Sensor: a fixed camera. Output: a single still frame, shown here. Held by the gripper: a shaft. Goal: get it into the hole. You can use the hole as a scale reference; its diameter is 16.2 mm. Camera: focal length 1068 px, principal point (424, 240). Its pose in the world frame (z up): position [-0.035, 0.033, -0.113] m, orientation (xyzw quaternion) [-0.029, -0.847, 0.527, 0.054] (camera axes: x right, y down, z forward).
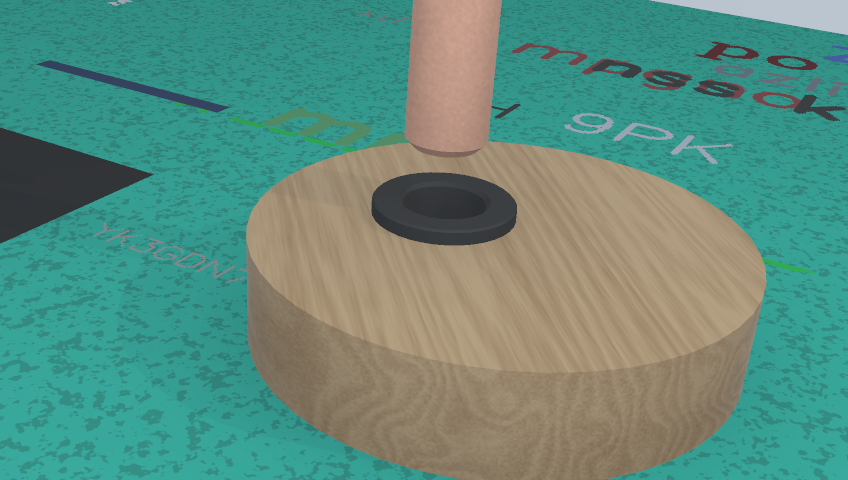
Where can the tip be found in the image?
(445, 146)
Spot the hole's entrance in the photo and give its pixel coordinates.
(444, 199)
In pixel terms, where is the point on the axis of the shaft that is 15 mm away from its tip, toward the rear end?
(451, 69)
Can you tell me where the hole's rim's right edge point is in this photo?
(486, 202)
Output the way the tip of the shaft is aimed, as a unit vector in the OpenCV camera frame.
[-0.07, 0.91, 0.41]
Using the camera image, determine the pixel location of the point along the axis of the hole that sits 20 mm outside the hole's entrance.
(452, 99)
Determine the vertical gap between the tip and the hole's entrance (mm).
9.9
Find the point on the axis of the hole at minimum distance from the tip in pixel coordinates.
(448, 151)
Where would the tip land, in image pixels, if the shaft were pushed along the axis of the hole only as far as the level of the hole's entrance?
(441, 194)
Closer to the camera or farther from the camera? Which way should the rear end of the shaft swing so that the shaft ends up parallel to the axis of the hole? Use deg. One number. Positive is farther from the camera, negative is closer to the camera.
-1.6
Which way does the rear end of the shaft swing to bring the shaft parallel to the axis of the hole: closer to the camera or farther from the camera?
closer
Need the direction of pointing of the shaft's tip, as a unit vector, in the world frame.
[0.01, 0.03, -1.00]
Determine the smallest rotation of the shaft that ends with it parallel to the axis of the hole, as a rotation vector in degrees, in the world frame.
[-2, 1, 0]
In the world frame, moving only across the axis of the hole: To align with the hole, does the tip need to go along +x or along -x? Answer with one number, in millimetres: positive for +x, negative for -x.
-0.2
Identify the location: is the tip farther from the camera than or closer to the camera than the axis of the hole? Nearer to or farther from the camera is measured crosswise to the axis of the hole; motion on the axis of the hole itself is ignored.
farther
